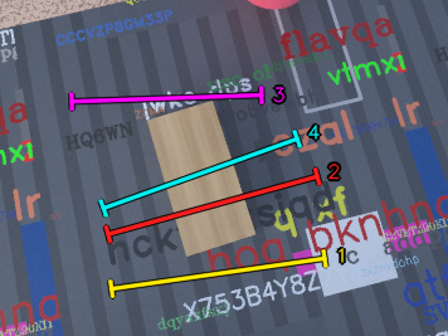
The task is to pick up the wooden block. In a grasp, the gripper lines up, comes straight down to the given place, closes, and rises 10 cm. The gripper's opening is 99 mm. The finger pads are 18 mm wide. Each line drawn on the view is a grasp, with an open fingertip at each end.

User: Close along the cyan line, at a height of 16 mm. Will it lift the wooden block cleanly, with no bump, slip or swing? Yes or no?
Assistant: Yes
